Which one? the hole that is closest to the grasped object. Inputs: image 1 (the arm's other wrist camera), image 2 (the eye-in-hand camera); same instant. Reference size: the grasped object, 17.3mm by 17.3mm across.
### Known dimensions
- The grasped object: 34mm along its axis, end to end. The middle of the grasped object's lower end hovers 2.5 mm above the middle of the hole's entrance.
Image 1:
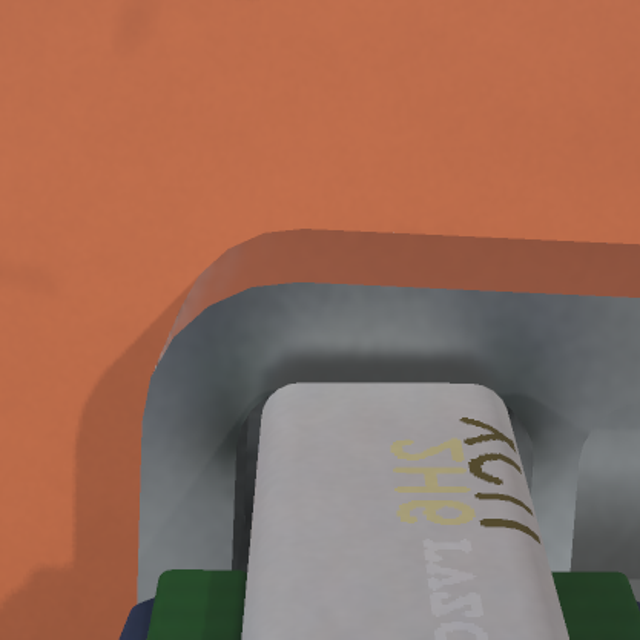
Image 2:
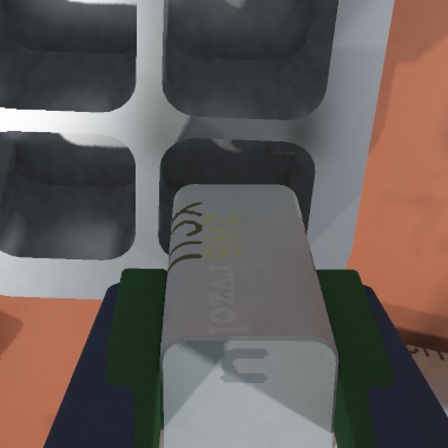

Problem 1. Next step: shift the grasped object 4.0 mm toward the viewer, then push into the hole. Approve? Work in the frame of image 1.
Not yet. That move goes the wrong way. Swing the grasped object's back end 9° toward the viewer, pivoting on its tip. Twist it 2° clockwise, as seen from its back end. Shift the grasped object 4.0 mm away from the viewer. Then push it straight in.

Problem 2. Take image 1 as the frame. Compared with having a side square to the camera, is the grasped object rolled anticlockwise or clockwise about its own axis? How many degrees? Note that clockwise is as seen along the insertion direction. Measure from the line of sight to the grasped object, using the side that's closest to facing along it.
clockwise, 5°

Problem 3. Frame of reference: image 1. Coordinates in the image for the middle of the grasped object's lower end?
(383, 491)

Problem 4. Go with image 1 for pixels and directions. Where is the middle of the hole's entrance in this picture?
(380, 531)

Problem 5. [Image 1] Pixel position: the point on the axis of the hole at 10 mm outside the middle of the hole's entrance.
(386, 587)

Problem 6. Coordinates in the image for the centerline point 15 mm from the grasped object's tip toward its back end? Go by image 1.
(392, 609)

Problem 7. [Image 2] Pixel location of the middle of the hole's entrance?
(234, 205)

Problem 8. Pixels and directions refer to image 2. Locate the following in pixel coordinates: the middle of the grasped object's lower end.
(234, 238)

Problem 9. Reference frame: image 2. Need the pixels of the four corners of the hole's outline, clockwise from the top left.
(160, 136), (319, 143), (302, 267), (157, 262)

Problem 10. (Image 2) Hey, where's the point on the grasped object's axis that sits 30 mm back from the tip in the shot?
(245, 381)

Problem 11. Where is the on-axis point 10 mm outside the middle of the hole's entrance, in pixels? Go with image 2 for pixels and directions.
(237, 250)

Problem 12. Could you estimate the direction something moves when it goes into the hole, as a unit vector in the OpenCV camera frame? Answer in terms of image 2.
[0.00, -0.46, 0.89]

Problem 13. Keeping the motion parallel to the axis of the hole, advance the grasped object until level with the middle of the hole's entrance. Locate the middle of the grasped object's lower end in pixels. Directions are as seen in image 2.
(233, 227)

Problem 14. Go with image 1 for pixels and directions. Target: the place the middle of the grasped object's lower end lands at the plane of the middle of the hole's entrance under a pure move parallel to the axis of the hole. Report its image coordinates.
(381, 479)

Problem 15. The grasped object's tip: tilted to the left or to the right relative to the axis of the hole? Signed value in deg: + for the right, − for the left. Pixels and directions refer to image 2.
-1

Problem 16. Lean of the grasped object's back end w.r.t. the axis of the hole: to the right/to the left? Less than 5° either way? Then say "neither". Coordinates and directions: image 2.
neither
